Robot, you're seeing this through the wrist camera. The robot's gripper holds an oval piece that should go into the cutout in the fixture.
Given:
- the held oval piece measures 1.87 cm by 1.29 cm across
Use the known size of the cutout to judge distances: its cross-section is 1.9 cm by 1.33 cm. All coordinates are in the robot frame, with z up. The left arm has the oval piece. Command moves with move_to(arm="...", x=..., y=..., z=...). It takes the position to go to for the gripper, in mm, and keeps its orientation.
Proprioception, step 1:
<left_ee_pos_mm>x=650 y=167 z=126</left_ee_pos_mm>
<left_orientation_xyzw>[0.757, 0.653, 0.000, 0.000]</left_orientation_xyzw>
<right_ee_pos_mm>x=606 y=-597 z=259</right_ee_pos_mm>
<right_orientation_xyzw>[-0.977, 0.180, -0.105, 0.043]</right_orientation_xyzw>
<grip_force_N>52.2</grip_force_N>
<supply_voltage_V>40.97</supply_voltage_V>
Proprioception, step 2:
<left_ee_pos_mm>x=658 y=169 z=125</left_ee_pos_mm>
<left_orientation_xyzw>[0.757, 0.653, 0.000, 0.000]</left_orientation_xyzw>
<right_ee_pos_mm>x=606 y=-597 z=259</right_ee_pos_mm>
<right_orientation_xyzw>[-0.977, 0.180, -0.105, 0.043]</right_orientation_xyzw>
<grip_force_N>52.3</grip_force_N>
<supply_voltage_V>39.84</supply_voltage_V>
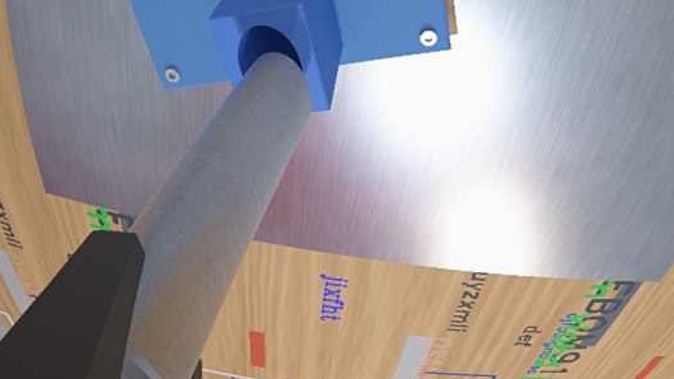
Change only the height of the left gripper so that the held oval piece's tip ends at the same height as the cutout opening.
move_to(arm="left", x=658, y=169, z=117)
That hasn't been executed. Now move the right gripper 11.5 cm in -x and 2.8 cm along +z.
move_to(arm="right", x=491, y=-597, z=287)
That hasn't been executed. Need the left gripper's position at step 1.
x=650 y=167 z=126
